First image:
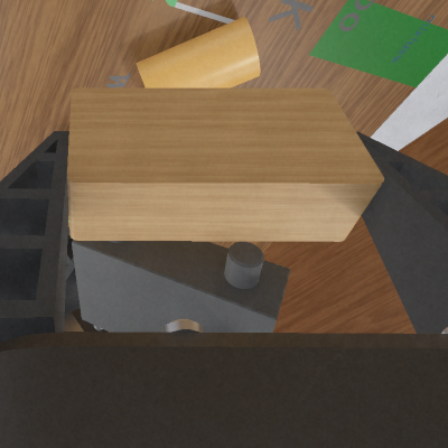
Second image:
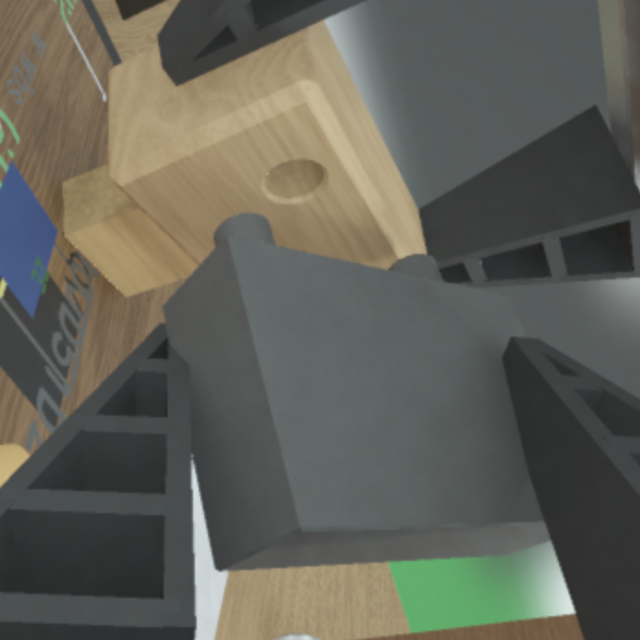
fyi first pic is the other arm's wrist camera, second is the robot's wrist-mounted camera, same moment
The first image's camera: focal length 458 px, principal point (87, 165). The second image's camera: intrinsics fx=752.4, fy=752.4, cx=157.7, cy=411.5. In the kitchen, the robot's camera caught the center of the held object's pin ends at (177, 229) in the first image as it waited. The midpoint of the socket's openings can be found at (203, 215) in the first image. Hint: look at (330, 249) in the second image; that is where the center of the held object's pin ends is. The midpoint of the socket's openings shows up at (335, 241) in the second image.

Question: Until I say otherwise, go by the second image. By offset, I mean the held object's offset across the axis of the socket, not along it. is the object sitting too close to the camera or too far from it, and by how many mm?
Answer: too close to the camera, 5.9 mm

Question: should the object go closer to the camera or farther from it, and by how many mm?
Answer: farther from the camera, 5.9 mm

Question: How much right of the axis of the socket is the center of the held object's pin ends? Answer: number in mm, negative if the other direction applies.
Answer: -1.0

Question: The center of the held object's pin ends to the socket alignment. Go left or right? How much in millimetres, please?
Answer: right, 1.0 mm

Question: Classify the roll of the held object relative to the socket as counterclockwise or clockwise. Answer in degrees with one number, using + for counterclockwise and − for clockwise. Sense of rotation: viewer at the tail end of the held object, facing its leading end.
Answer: 29

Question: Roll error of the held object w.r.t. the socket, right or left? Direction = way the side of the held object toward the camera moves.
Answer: left

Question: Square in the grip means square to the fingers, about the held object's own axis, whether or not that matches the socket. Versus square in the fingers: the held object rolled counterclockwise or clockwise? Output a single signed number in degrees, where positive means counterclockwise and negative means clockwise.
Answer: -28
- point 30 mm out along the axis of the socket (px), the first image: (185, 277)
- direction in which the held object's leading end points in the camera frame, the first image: [-0.07, -0.79, -0.61]
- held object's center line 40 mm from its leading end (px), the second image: (405, 484)
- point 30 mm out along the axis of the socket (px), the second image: (359, 403)
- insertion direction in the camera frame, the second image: [-0.03, -0.92, 0.39]
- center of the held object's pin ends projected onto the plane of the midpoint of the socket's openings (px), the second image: (327, 221)
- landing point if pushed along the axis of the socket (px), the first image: (180, 217)

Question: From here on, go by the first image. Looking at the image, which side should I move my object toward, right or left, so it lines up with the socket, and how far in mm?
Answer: Right, 5.4 mm
